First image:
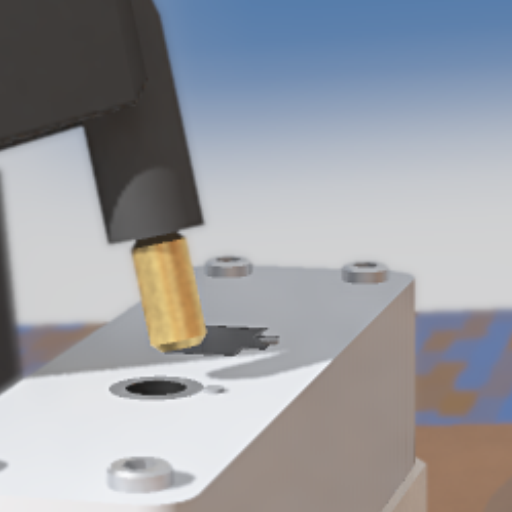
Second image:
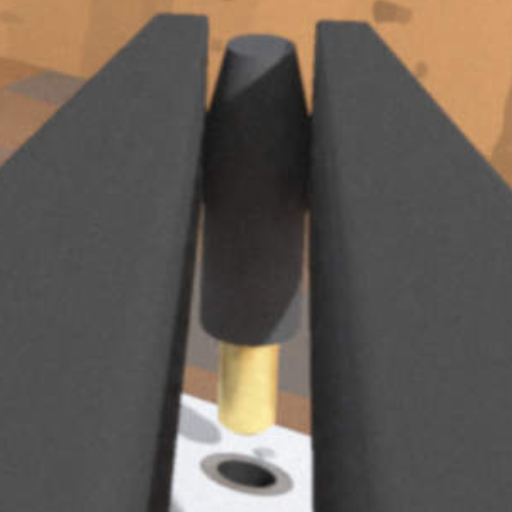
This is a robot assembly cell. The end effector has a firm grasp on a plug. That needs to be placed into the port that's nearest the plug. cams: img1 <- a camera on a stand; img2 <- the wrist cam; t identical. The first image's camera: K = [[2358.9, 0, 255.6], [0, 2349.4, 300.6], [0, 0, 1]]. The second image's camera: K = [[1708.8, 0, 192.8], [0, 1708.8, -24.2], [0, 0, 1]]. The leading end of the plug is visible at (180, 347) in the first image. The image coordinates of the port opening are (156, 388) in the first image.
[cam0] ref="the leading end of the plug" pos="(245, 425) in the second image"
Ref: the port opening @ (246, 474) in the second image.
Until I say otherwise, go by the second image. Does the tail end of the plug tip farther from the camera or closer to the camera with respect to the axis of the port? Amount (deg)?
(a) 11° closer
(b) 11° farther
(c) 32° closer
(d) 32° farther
a
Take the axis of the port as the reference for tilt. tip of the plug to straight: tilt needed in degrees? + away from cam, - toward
-11°
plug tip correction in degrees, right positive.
-9
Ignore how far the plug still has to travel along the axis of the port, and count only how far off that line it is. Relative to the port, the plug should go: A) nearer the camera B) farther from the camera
A
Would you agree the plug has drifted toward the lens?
No
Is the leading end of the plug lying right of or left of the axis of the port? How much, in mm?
1.1 mm left
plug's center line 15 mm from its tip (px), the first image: (147, 193)
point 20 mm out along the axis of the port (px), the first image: (151, 181)
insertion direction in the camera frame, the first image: [0.01, 0.98, 0.21]
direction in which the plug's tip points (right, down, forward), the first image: [0.21, 0.98, 0.06]
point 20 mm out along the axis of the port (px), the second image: (291, 271)
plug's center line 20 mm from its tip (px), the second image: (253, 233)
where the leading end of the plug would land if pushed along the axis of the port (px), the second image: (237, 461)
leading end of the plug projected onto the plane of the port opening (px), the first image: (181, 385)
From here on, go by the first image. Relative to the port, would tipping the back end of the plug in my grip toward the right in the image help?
Yes
